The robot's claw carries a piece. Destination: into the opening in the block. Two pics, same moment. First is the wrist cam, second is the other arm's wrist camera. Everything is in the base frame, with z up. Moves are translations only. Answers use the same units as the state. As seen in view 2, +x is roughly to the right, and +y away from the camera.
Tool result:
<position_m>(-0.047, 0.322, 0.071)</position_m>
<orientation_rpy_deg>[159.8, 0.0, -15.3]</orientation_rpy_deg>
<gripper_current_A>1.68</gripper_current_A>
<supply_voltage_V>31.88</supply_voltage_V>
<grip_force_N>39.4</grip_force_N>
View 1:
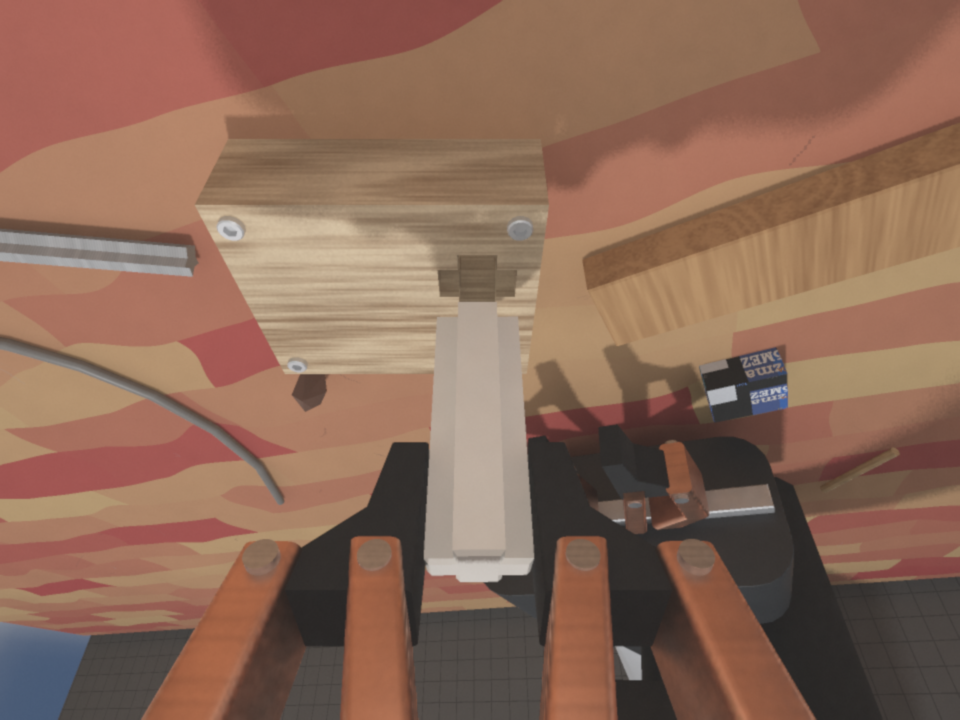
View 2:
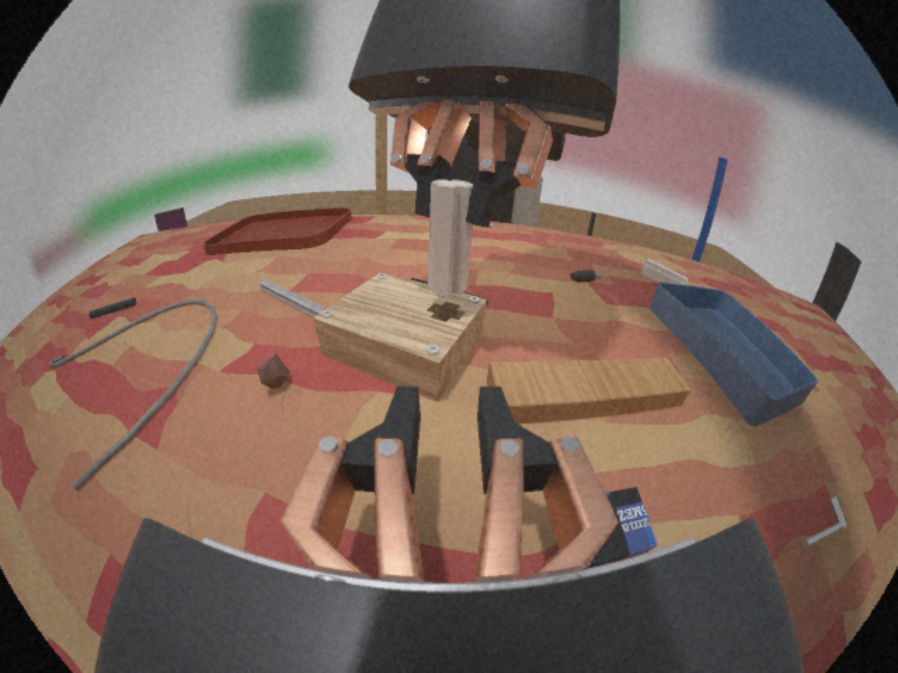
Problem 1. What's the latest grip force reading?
39.4 N
